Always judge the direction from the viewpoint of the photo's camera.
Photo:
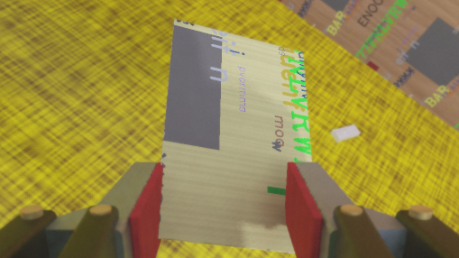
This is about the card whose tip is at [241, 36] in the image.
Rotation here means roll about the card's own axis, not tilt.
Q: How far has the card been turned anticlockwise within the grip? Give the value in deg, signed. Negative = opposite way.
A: -18
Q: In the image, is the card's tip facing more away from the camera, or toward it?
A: Away
